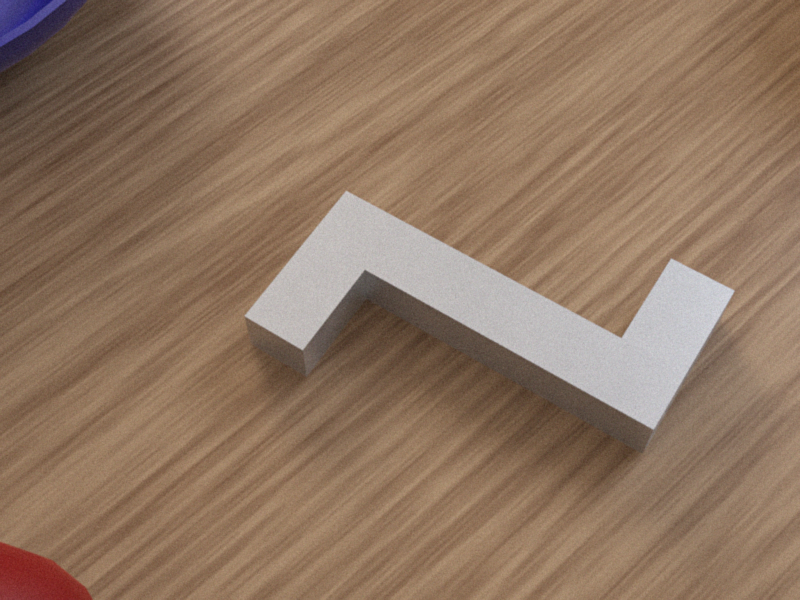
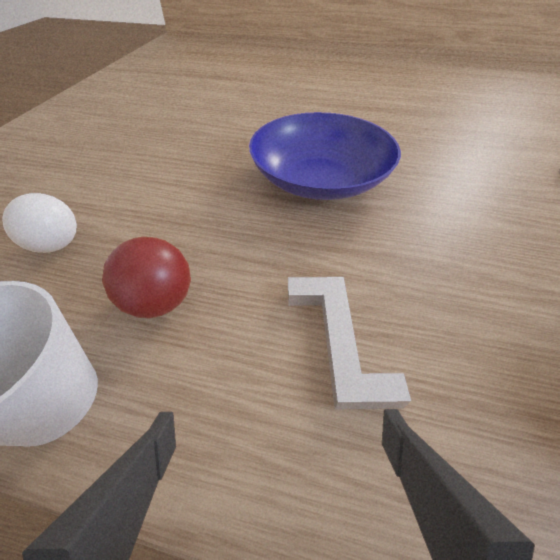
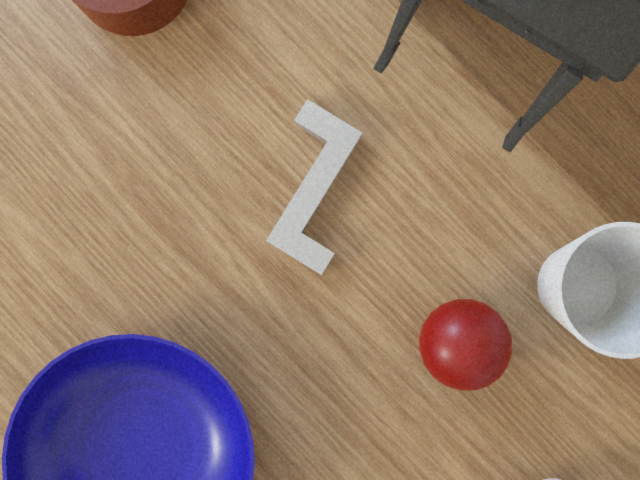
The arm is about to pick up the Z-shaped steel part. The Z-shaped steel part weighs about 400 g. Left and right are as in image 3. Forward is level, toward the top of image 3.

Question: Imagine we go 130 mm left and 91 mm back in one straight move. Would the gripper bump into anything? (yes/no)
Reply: no
